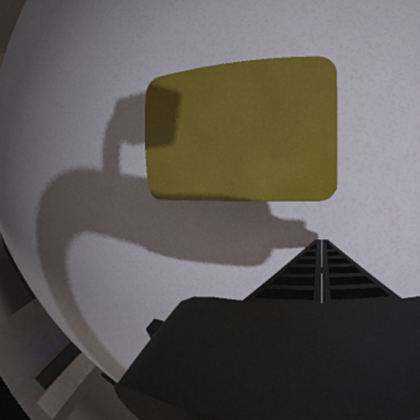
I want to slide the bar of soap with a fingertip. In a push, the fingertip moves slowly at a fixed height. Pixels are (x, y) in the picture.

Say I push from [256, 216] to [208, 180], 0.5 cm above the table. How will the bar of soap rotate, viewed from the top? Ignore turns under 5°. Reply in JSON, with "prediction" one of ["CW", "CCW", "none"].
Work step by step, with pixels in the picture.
In the picture, it goes mostly left.
The center of mass is at [236, 132]. Projected to the push's height, it's at [242, 132].
The push's line passes below the center of mass.
Pushing left, below the center of mass, turns it clockwise.
Answer: {"prediction": "CW"}
